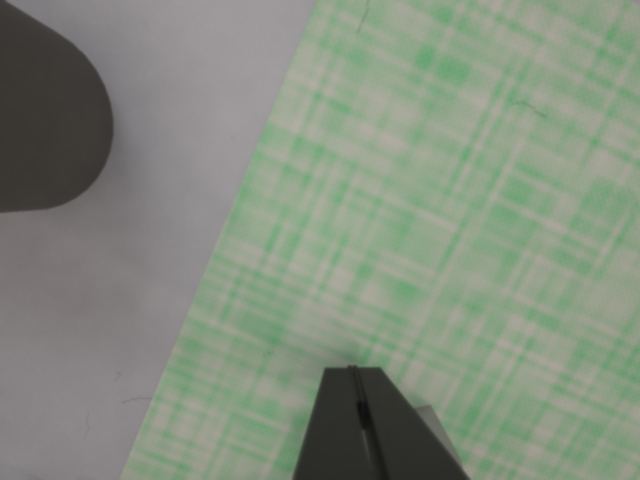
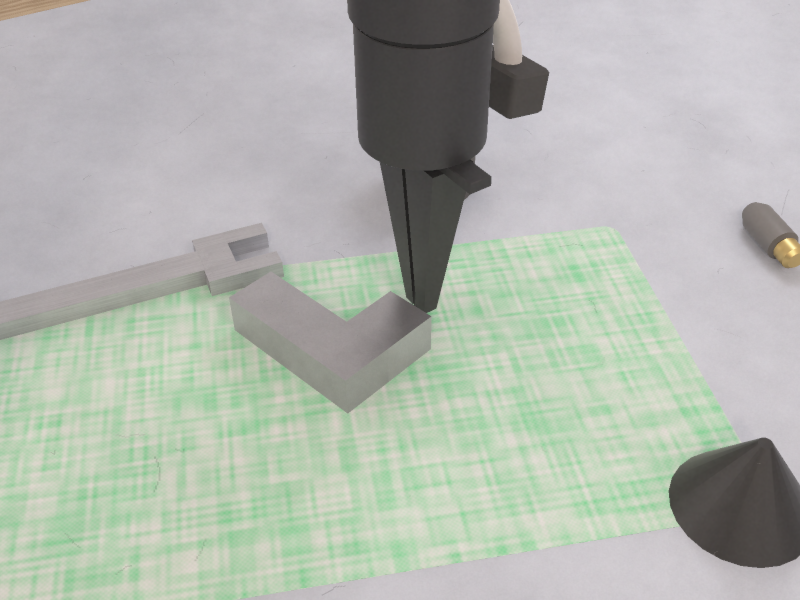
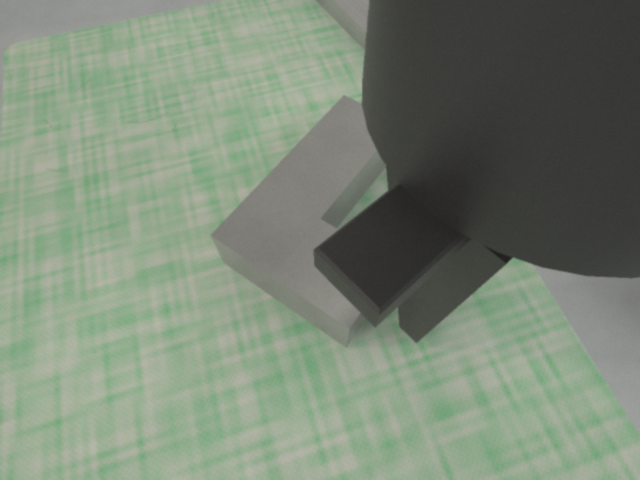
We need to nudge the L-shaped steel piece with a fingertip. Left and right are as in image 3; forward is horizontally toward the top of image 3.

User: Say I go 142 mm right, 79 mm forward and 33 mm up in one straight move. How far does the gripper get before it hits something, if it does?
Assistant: All the way
